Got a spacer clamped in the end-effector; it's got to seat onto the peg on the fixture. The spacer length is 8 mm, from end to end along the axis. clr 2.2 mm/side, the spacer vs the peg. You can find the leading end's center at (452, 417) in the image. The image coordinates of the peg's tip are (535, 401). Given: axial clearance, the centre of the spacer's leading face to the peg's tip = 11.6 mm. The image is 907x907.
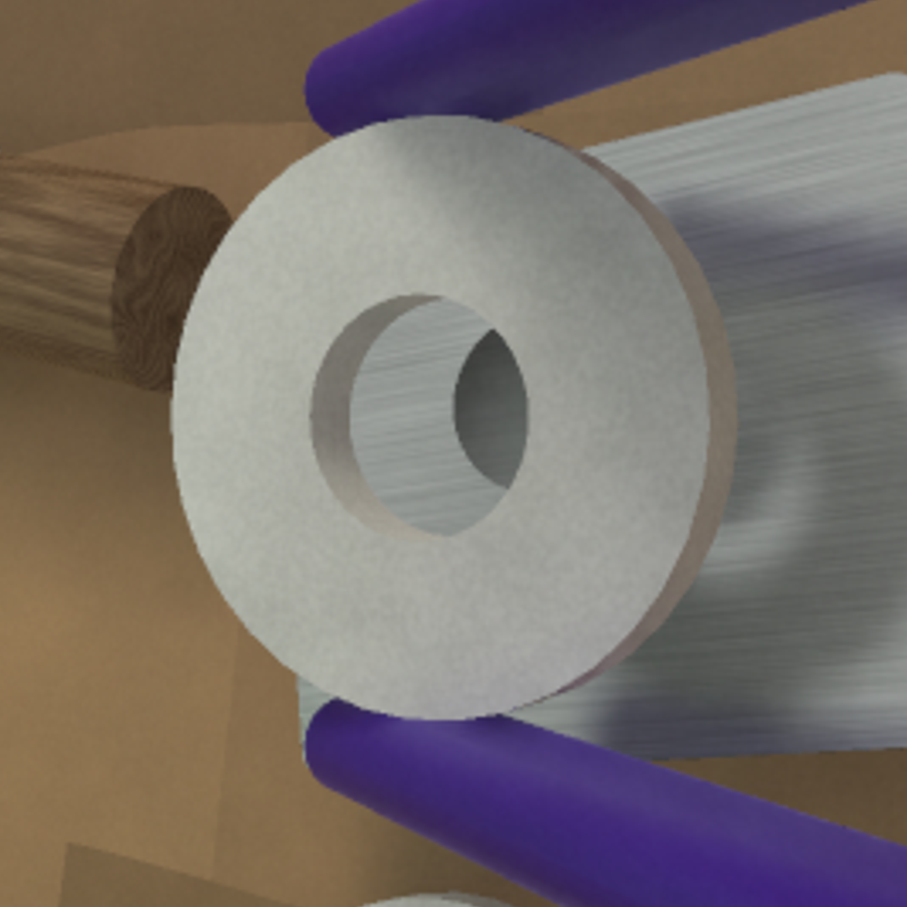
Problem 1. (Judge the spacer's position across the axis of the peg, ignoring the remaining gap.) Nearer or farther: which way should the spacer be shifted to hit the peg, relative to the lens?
Nearer
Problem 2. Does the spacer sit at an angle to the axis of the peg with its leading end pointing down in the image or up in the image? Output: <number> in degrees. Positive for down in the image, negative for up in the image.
-7
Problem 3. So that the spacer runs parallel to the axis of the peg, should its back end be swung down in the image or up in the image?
Up
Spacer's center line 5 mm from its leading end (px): (428, 417)
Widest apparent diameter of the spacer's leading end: 582 px
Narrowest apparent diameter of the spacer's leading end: 521 px
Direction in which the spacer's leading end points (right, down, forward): [0.57, 0.00, 0.82]
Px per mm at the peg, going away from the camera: 9.0
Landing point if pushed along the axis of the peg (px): (504, 431)
